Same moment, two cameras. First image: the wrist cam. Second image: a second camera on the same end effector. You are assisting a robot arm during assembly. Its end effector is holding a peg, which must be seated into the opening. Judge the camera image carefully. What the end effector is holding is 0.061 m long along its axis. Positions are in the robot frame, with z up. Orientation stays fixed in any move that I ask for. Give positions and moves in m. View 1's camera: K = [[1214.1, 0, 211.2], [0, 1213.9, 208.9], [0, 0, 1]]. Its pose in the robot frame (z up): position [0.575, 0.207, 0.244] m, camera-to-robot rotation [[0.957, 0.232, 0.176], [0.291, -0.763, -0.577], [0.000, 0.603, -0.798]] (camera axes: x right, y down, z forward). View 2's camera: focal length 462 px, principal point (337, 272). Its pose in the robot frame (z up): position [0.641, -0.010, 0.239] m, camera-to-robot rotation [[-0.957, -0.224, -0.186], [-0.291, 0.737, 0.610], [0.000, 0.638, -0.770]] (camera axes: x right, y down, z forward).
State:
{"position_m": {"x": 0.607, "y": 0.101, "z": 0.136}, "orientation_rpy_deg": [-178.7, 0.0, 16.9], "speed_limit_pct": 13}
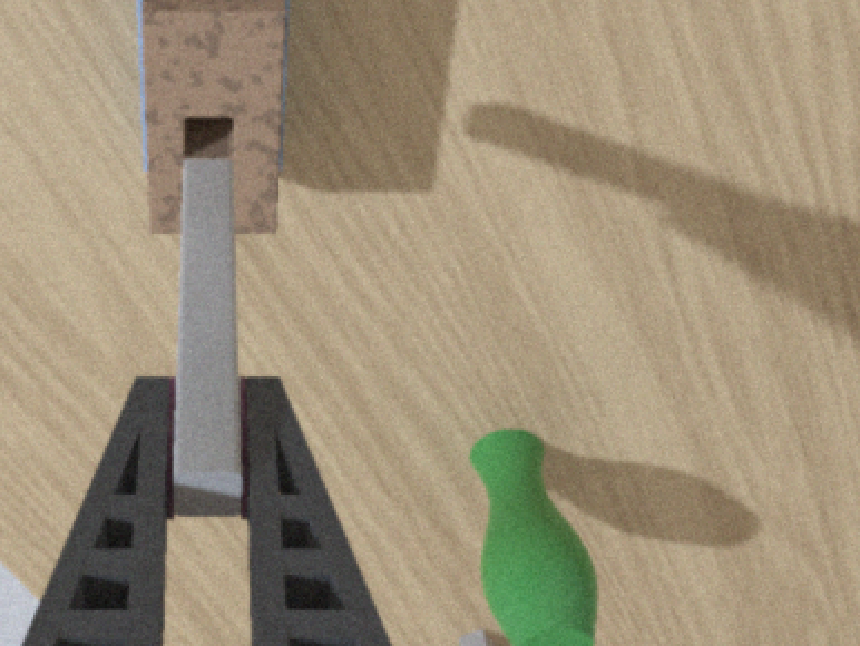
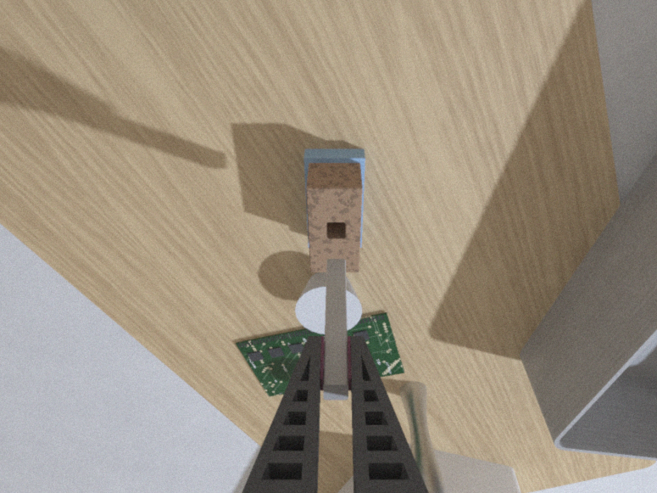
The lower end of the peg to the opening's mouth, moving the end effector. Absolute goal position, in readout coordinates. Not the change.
{"x": 0.608, "y": 0.096, "z": 0.117}

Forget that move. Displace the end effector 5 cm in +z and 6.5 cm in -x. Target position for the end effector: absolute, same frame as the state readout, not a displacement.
{"x": 0.542, "y": 0.101, "z": 0.186}
